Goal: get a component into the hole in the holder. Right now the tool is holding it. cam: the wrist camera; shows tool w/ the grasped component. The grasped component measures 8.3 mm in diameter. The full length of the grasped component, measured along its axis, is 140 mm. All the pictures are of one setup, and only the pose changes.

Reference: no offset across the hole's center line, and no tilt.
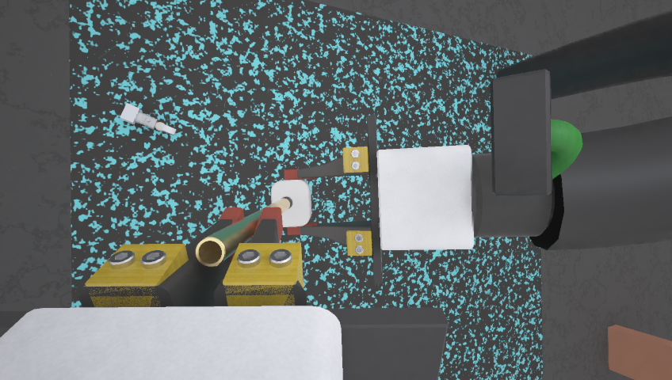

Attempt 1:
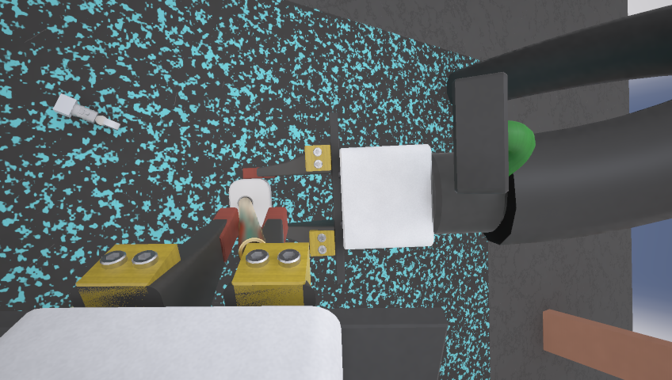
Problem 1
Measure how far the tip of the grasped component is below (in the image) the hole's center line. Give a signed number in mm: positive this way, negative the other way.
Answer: 0.0
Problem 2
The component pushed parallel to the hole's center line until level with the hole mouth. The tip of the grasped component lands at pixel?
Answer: [245, 203]

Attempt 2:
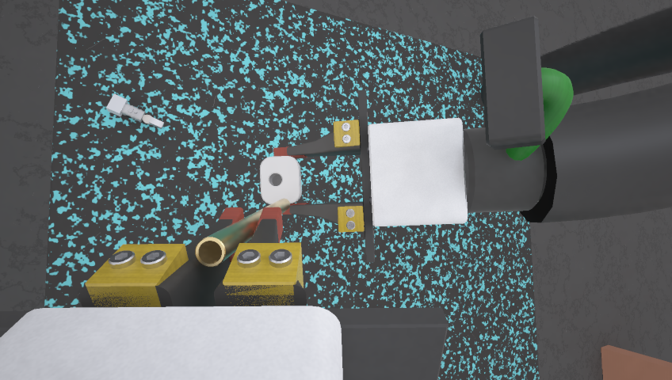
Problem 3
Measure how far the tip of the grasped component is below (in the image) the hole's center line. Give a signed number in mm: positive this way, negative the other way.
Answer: 17.2
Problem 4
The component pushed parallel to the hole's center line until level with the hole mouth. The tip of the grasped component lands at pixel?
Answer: [284, 204]

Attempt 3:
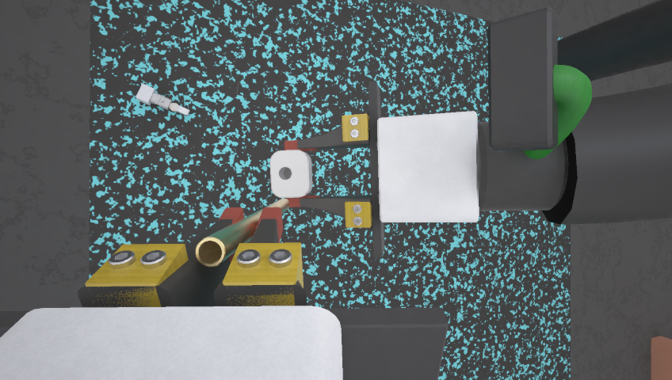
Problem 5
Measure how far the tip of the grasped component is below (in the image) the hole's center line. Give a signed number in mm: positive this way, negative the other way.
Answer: 21.2
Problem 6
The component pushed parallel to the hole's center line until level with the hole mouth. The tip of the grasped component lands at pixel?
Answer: [286, 203]

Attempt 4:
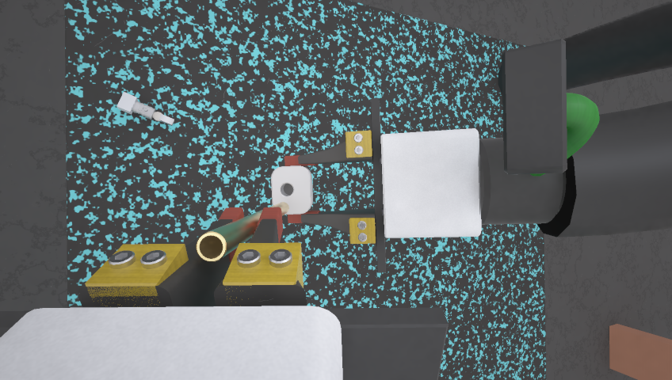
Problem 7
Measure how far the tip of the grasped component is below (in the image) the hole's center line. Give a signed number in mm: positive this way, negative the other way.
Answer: 12.4
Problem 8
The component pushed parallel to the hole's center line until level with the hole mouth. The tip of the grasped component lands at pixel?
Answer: [283, 207]

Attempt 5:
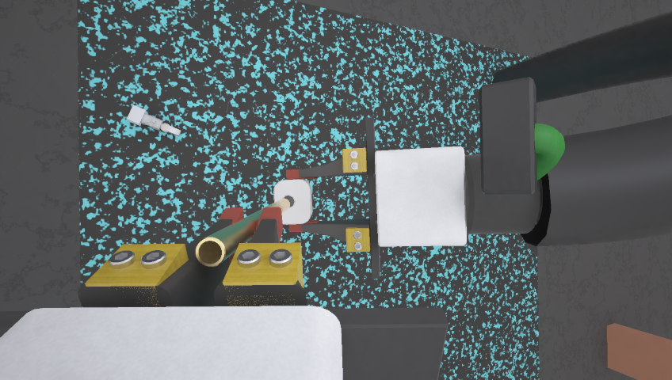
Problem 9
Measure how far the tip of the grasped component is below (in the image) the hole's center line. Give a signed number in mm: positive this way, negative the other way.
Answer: 0.0
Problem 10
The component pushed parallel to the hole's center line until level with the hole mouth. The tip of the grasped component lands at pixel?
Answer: [288, 201]

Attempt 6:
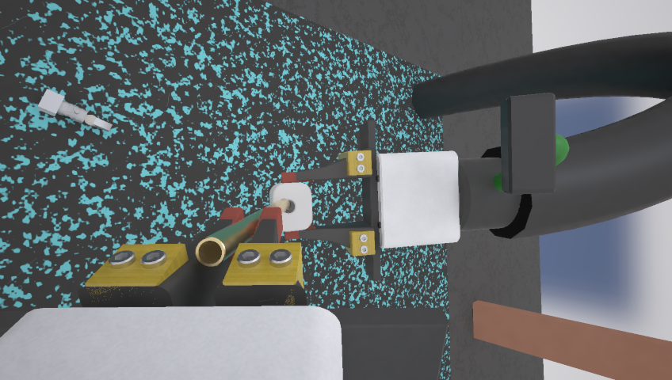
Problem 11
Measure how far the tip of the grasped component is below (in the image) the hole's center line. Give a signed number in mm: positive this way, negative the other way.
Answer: -1.9
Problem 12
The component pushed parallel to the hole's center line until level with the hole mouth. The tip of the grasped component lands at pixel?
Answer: [283, 204]

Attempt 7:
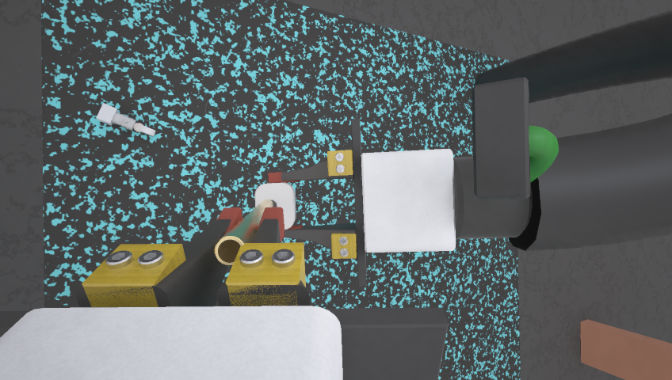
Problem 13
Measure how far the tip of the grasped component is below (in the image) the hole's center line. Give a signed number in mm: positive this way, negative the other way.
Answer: -1.7
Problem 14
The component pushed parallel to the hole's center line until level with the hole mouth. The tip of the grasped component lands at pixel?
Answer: [268, 204]
